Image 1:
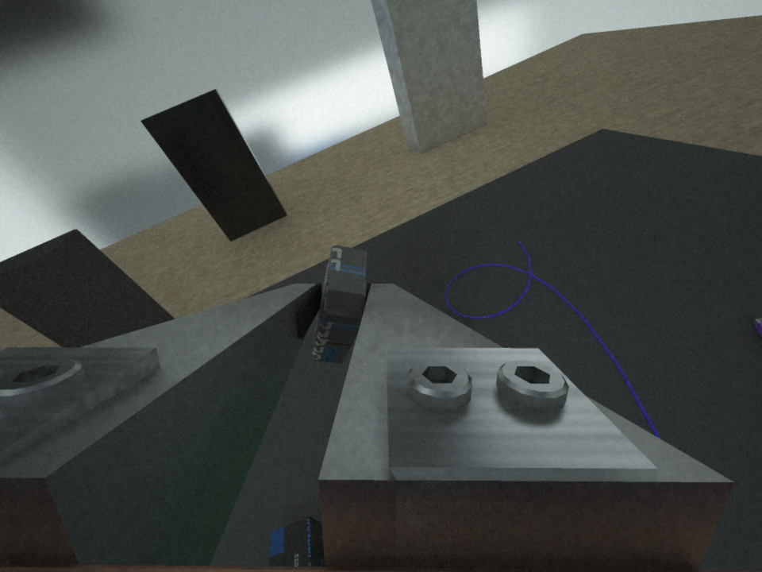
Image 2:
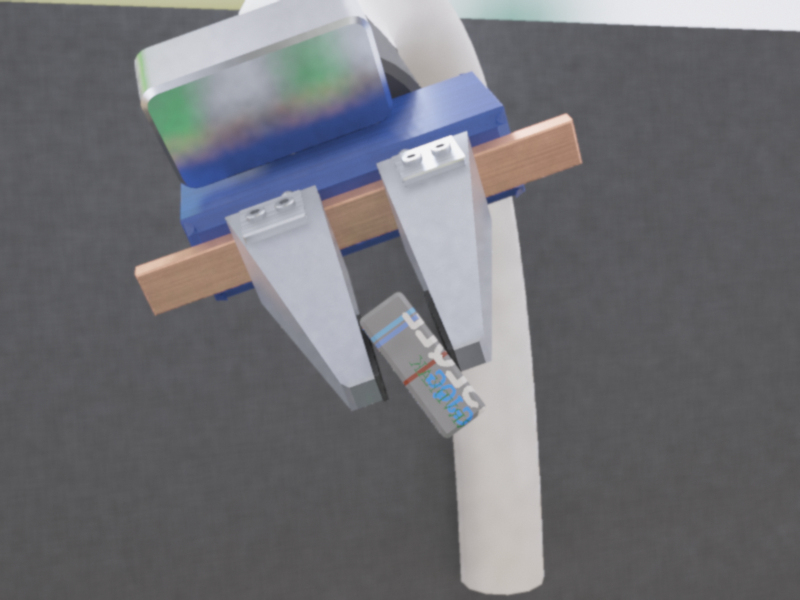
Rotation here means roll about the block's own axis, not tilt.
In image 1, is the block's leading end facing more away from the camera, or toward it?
Away
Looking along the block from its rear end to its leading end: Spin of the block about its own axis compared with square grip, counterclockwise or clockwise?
Clockwise
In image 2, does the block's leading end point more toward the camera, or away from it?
Toward
